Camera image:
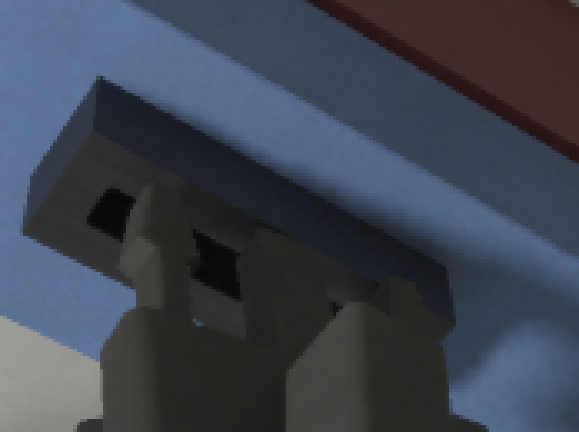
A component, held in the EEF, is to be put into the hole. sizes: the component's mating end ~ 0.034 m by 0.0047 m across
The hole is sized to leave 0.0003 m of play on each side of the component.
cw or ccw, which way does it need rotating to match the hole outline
cw
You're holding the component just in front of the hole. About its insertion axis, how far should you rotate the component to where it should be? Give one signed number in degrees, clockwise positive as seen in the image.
+4°
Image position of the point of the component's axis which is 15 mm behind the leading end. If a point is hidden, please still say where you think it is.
(294, 352)
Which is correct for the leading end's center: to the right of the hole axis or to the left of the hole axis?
right
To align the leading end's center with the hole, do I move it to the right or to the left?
left
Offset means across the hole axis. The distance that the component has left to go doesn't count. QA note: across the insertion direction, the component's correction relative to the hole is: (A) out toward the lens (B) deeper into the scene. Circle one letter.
B
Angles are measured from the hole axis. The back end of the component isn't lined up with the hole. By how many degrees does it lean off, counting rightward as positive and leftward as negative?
+5°
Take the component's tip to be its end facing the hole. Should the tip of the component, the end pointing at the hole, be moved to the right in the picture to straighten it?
Yes
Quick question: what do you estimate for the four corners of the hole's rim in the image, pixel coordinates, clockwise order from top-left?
(109, 184), (396, 335), (367, 367), (82, 222)
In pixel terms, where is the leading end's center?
(276, 251)
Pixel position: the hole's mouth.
(244, 280)
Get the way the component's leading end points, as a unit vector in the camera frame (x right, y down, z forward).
[-0.12, -0.65, 0.75]
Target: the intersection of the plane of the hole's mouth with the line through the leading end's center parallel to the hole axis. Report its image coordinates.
(276, 241)
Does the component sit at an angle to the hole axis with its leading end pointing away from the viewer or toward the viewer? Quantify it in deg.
toward, 3 degrees
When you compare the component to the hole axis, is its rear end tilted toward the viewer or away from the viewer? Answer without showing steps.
away
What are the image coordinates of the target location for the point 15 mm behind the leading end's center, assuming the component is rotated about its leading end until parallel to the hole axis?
(280, 345)
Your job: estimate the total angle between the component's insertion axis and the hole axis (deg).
6 degrees
